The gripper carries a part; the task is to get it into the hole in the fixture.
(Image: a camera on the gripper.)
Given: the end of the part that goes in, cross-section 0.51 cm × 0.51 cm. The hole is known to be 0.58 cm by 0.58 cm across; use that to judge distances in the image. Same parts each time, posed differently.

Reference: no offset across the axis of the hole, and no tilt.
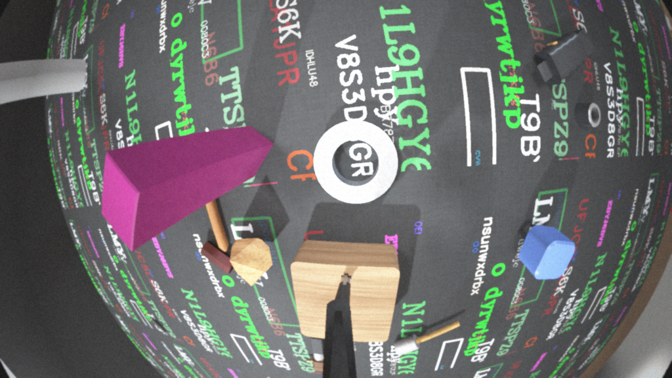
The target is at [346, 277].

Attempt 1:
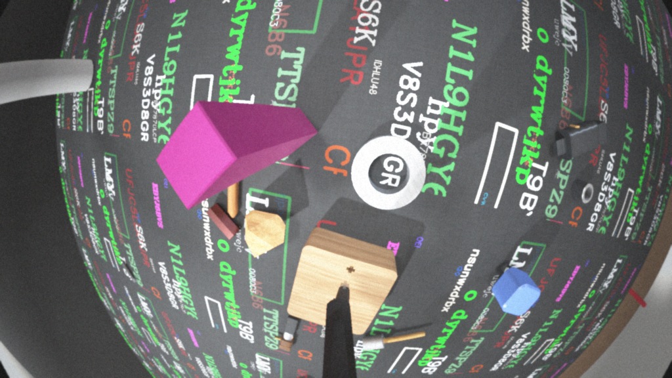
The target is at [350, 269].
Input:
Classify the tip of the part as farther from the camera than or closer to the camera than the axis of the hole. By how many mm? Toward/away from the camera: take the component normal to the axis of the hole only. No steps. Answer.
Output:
closer, 1 mm

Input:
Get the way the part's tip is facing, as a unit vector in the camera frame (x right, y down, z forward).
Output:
[0.12, -0.16, 0.98]

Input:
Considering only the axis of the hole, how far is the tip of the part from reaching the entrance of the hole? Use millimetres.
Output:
16 mm

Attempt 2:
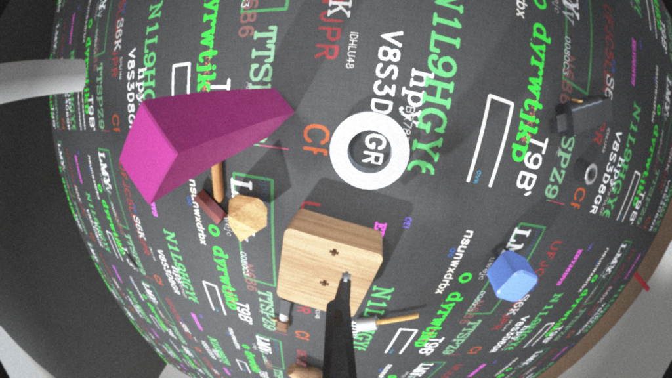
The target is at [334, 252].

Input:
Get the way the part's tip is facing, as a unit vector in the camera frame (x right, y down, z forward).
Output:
[0.15, -0.40, 0.91]

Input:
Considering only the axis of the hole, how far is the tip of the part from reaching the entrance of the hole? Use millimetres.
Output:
17 mm

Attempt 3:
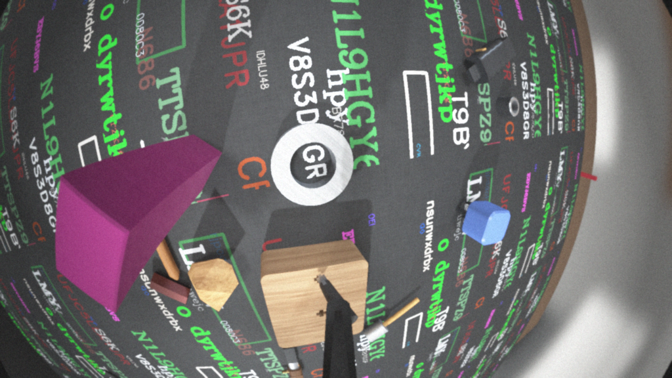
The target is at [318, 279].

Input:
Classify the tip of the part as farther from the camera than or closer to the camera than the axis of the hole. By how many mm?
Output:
closer, 3 mm

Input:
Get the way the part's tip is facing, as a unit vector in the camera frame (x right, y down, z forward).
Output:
[-0.42, -0.33, 0.85]

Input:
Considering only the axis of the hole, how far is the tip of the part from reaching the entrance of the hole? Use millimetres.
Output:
3 mm

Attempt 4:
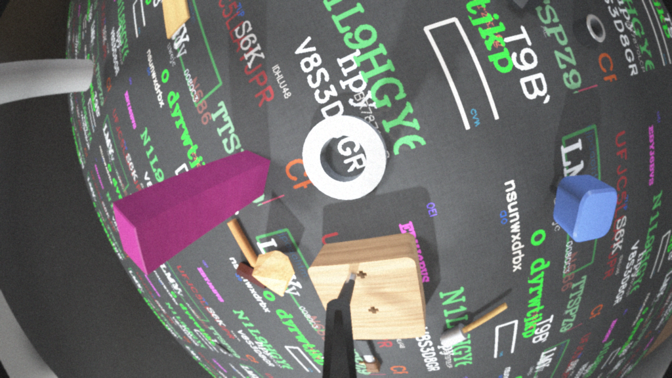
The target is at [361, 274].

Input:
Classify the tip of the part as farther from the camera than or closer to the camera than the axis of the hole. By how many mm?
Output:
farther, 2 mm

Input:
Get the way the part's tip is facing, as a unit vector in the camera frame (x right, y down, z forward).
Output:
[0.27, -0.37, 0.89]

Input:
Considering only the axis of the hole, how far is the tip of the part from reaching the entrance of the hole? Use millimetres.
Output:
1 mm

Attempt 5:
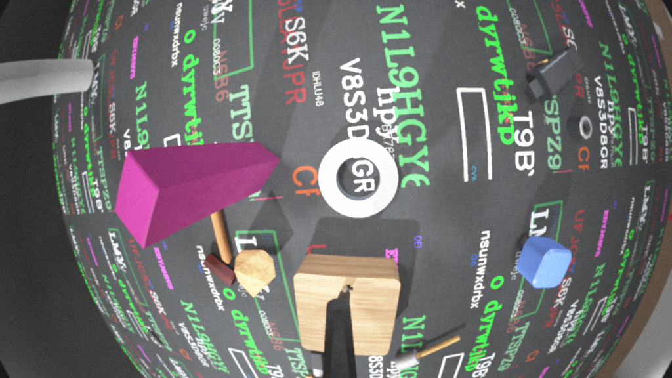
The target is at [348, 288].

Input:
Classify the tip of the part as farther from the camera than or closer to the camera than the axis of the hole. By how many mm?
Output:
0 mm

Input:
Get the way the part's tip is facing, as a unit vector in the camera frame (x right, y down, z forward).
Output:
[0.14, -0.03, 0.99]

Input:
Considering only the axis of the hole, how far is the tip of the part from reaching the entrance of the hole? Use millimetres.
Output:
1 mm

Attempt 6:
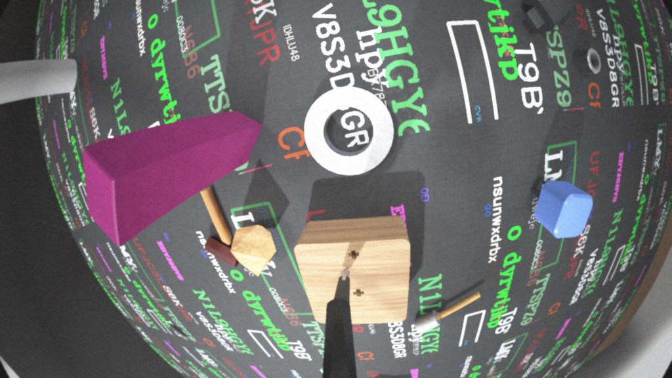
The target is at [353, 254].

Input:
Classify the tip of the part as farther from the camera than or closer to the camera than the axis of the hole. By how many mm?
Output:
farther, 11 mm

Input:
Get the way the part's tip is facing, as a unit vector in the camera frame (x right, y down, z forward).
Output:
[0.12, -0.46, 0.88]

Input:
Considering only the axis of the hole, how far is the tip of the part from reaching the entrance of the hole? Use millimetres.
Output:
2 mm

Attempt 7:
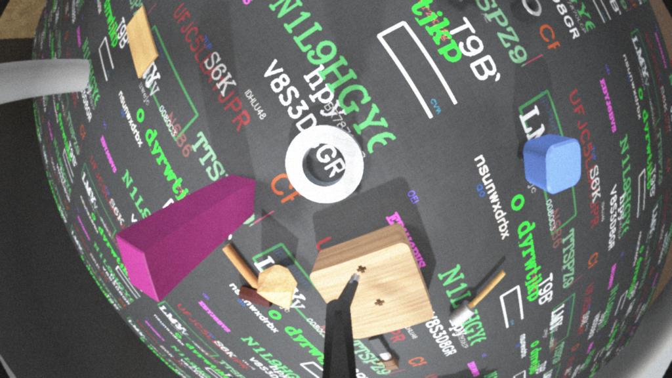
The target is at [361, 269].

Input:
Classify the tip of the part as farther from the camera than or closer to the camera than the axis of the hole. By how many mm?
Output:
closer, 1 mm

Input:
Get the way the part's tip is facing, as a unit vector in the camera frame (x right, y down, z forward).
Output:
[0.36, -0.37, 0.86]

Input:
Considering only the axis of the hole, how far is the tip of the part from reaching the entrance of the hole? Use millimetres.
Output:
8 mm
